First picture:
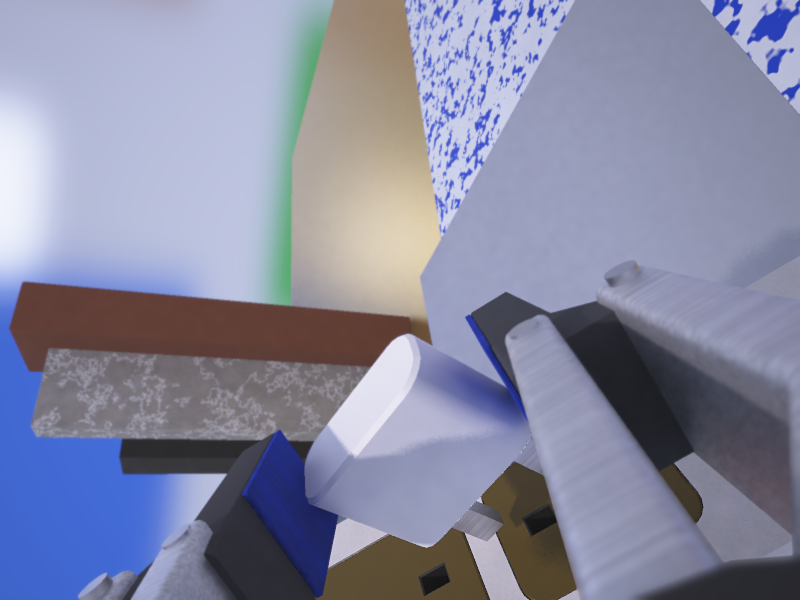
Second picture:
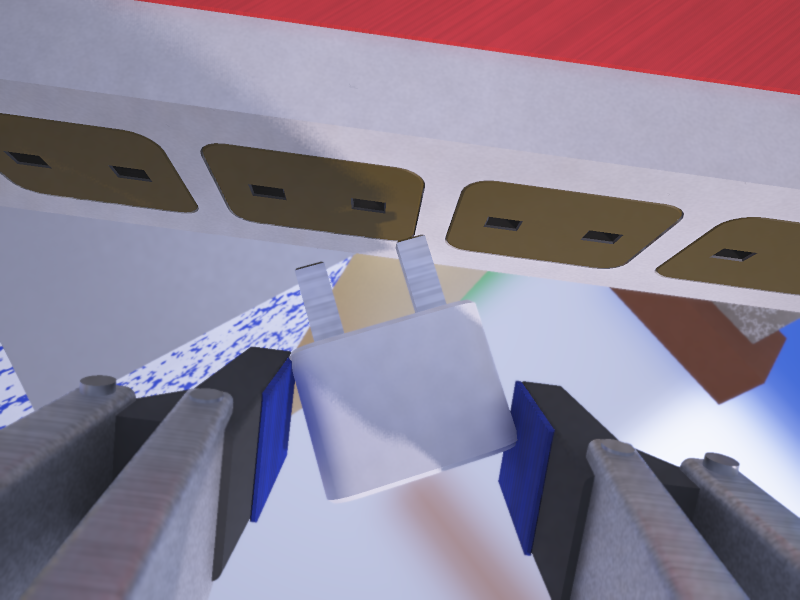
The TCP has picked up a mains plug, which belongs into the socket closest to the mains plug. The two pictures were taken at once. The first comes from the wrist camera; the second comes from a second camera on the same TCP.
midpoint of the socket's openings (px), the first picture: (580,497)
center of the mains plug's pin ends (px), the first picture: (524,495)
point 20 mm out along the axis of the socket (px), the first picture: (553,453)
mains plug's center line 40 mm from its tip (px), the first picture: (382,430)
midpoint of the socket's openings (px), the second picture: (318,199)
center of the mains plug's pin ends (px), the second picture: (360,252)
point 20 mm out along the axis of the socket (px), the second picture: (302,285)
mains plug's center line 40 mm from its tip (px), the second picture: (414,437)
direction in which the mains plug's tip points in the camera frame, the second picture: [-0.29, -0.95, 0.15]
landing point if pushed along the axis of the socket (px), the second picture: (366,206)
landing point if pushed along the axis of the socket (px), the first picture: (540,517)

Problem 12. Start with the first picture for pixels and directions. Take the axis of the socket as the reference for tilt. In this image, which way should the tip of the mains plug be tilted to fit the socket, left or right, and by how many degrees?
Left, 23 degrees

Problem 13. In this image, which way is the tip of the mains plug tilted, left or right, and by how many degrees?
Right, 23 degrees

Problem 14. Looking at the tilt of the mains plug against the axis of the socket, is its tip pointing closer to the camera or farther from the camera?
closer

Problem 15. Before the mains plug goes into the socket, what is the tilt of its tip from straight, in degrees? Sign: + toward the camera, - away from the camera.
+9°

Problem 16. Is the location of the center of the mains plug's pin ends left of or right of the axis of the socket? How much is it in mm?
left, 11 mm

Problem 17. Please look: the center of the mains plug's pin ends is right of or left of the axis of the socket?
left

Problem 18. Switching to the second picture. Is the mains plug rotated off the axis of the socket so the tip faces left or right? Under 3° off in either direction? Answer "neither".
left

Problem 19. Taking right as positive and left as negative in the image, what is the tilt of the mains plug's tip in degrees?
-24°
